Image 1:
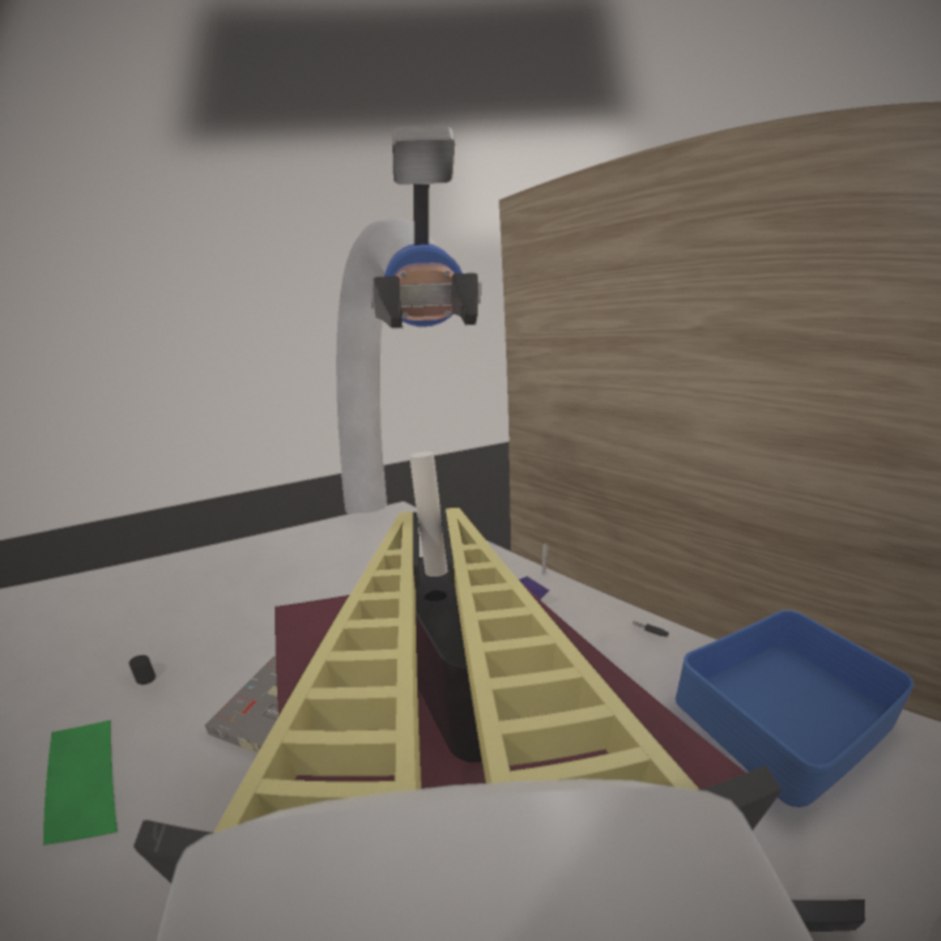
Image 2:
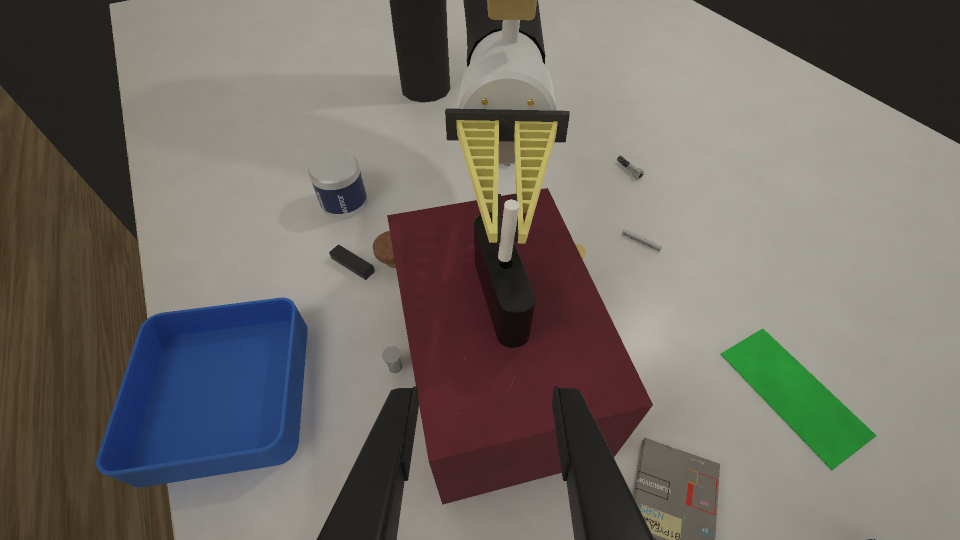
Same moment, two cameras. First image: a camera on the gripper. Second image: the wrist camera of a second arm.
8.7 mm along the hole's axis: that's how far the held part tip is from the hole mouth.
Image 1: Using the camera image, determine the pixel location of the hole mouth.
(435, 595)
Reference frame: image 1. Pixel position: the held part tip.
(436, 571)
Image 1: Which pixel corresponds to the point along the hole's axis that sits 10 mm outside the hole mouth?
(433, 571)
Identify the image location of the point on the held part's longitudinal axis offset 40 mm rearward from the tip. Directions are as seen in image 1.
(422, 465)
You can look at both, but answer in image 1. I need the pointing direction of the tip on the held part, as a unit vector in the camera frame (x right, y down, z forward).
[0.10, 0.97, 0.22]
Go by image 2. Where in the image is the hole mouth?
(506, 263)
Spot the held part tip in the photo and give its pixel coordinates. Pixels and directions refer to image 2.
(504, 256)
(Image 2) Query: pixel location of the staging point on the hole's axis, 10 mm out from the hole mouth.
(506, 253)
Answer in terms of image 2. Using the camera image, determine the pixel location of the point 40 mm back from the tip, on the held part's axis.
(511, 210)
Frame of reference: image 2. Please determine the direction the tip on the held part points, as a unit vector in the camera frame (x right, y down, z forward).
[-0.06, 0.61, 0.79]
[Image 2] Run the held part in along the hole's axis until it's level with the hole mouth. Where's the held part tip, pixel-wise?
(504, 265)
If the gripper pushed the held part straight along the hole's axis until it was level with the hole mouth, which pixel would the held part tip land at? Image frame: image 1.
(438, 592)
